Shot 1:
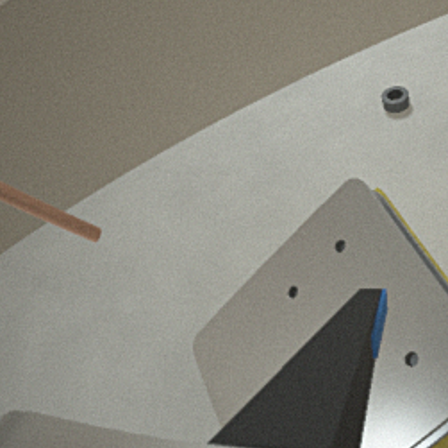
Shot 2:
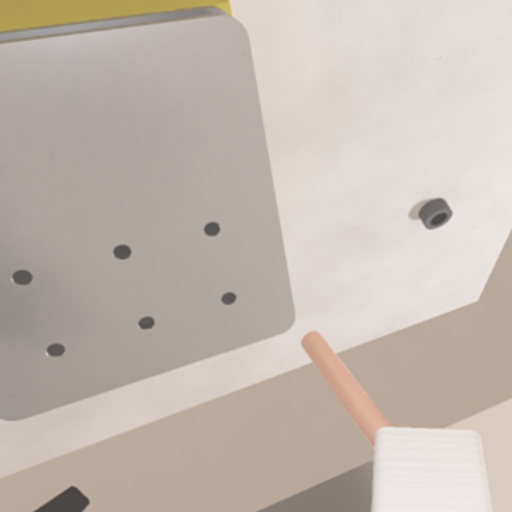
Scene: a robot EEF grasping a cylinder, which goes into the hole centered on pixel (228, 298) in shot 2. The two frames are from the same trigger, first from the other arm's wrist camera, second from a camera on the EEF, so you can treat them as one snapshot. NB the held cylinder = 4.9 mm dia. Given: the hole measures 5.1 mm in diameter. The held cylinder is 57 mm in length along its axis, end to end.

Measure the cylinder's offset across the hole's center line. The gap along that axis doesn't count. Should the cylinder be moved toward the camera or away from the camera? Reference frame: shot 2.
away from the camera
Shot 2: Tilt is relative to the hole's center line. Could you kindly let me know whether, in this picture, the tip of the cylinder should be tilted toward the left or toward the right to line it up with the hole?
The tip should be tilted toward the right.
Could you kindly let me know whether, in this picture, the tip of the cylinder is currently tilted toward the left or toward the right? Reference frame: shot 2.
The tip is tilted toward the left.
